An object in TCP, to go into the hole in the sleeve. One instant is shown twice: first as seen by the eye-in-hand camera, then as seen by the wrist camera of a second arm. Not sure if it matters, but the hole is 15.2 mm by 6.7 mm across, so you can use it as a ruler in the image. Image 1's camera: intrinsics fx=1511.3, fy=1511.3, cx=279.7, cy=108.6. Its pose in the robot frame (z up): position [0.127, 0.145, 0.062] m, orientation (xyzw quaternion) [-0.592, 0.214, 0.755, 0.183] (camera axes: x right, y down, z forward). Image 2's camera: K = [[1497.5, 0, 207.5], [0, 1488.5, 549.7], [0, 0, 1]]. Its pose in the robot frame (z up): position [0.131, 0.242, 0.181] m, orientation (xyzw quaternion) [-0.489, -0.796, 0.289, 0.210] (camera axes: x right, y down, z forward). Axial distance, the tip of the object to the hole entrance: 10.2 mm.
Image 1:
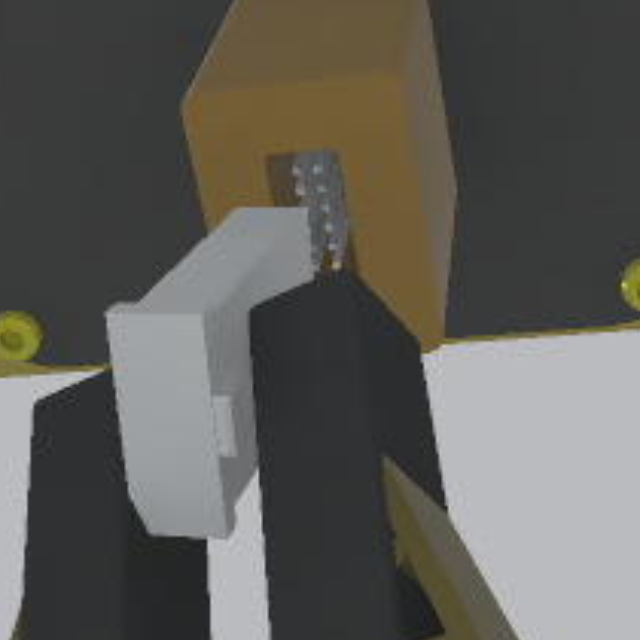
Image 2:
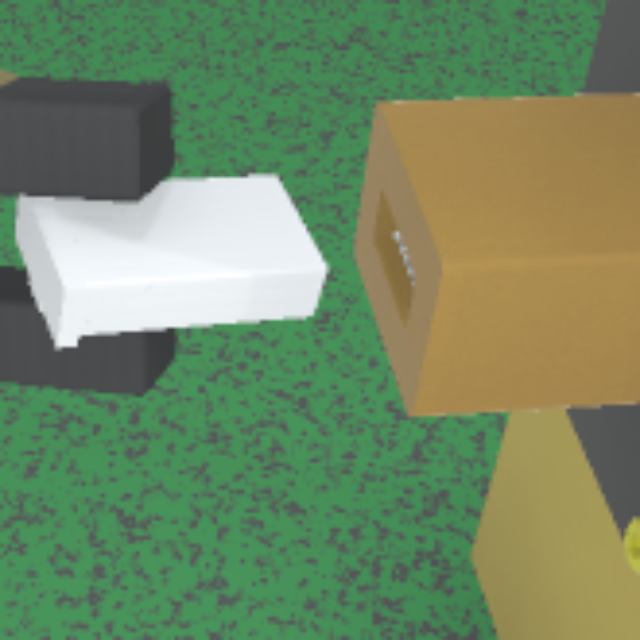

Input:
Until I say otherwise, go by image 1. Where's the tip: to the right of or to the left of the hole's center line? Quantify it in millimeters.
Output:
left, 1.5 mm

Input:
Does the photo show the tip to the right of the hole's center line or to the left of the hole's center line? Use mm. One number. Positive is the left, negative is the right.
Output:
1.5

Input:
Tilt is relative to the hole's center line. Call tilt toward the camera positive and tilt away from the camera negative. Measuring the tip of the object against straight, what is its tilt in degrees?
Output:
-7.0°

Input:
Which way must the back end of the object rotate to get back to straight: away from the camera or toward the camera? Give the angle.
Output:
Away from the camera, 7.0°

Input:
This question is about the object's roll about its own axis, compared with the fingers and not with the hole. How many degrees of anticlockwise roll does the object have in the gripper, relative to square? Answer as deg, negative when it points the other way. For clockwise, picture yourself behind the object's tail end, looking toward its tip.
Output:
-22.9

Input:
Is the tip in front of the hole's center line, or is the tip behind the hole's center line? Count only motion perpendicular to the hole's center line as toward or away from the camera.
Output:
behind

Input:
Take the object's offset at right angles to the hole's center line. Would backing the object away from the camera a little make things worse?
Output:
Yes

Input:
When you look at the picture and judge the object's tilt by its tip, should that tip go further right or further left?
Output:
The tip should go further left.

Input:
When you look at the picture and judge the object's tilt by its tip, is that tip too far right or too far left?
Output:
The tip is too far right.

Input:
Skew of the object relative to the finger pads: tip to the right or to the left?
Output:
right

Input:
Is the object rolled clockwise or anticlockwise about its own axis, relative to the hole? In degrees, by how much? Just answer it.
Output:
clockwise, 2.6°

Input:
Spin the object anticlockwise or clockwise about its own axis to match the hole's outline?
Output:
anticlockwise

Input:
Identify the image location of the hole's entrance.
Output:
[314, 227]

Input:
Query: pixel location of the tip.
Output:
[279, 291]

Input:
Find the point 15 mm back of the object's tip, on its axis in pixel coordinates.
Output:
[221, 361]

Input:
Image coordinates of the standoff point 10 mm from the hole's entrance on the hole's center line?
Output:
[299, 283]

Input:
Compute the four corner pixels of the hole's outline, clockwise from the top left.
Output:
[262, 155], [336, 147], [364, 296], [293, 302]

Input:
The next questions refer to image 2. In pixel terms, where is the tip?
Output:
[295, 244]

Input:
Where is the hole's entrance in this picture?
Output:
[393, 257]

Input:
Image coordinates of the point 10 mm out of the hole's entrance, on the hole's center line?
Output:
[296, 262]

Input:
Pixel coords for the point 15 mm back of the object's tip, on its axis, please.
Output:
[153, 254]

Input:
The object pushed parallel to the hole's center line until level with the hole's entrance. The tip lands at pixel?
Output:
[394, 240]

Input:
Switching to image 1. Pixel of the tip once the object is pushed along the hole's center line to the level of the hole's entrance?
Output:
[295, 233]

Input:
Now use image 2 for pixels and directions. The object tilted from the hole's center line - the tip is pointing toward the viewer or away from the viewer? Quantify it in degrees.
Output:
away, 12.4°

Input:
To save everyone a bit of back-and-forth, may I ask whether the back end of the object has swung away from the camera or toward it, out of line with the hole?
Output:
Toward
